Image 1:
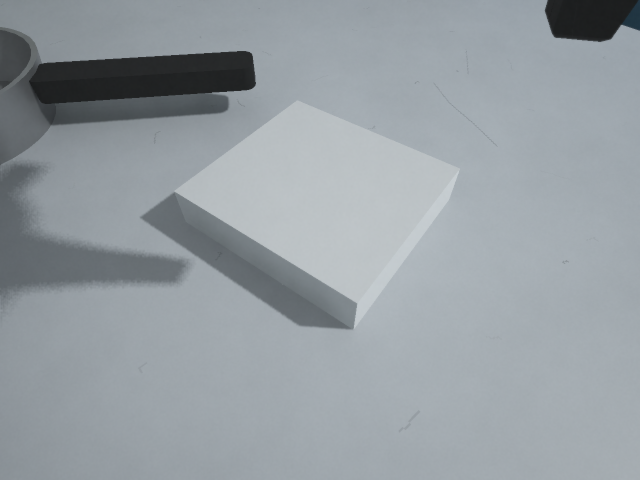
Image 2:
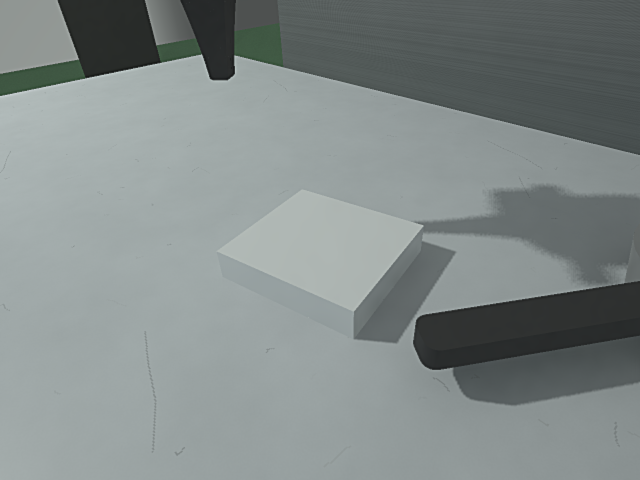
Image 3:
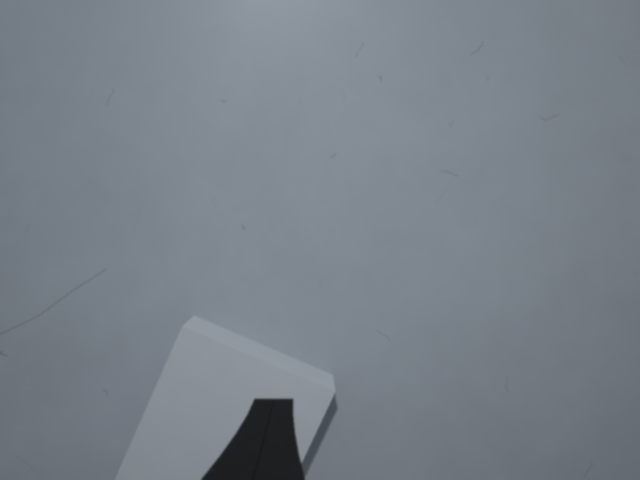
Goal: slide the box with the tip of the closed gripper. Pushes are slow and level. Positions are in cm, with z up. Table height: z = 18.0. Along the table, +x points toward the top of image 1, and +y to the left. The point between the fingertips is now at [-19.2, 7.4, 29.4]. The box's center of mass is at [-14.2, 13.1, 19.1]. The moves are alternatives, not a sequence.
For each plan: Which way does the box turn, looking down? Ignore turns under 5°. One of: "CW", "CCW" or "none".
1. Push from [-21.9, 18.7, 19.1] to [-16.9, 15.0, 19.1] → none
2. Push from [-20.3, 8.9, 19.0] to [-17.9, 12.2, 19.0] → CW
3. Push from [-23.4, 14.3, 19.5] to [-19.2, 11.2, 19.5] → CCW
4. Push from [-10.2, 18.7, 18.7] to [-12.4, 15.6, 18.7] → none
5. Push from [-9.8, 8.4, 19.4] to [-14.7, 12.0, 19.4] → CW
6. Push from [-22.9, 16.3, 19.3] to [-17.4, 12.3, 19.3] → CCW
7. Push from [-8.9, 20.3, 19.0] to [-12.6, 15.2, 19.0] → none
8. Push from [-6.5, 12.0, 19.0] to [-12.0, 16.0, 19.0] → CCW
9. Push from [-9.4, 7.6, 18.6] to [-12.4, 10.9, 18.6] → none
